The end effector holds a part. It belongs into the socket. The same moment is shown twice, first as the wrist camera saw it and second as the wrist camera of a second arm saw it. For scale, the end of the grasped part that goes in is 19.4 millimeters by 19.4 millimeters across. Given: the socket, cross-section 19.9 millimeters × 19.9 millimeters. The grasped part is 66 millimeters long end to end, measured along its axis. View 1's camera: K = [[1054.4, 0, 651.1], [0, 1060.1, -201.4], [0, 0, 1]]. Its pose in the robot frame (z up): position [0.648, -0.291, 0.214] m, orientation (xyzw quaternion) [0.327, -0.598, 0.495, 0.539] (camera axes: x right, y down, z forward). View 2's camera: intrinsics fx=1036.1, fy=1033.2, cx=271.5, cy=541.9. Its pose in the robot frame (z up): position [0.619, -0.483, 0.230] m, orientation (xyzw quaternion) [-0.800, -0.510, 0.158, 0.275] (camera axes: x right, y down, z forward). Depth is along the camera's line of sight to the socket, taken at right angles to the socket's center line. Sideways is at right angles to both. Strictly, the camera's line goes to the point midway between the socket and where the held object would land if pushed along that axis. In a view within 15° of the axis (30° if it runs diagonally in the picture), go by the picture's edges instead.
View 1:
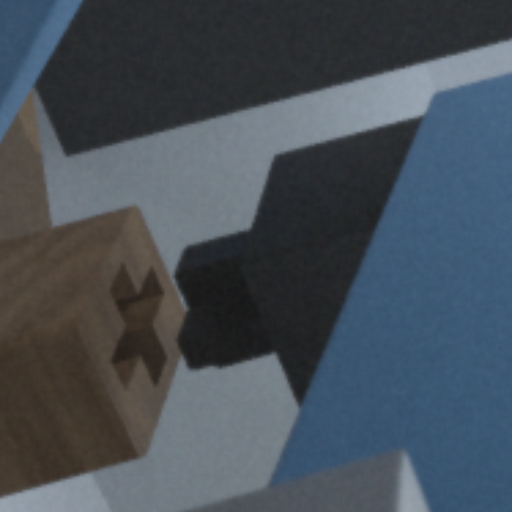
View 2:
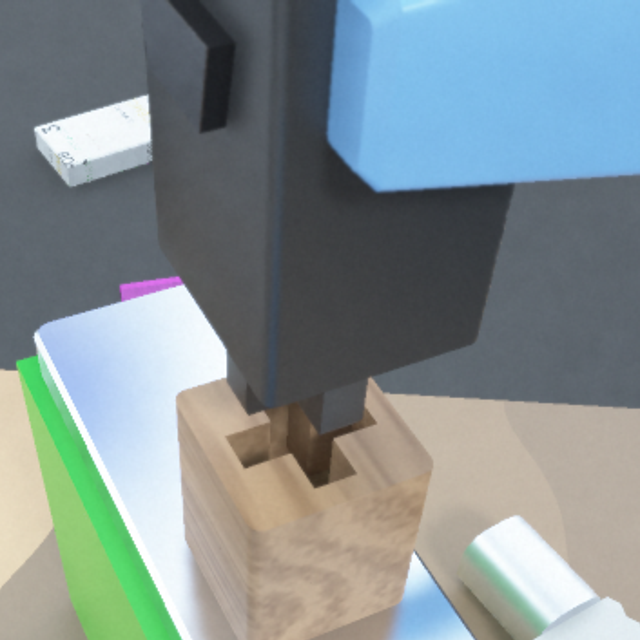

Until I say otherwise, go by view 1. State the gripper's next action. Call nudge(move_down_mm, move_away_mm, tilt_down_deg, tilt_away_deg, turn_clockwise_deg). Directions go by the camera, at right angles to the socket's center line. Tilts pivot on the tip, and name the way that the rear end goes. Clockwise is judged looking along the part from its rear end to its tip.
nudge(0.0, 0.0, 0, 0, 0)
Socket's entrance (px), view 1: (139, 325)
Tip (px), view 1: (198, 308)
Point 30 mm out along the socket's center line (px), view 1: (327, 273)
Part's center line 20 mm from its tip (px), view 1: (323, 274)
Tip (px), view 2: (305, 380)
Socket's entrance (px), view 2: (301, 430)
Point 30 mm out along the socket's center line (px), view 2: (315, 245)
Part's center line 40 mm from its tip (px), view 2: (327, 80)
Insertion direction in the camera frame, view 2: [-0.03, 0.60, 0.80]
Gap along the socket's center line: 9.3 mm
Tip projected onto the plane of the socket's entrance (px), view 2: (301, 430)
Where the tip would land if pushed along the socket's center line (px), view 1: (139, 325)
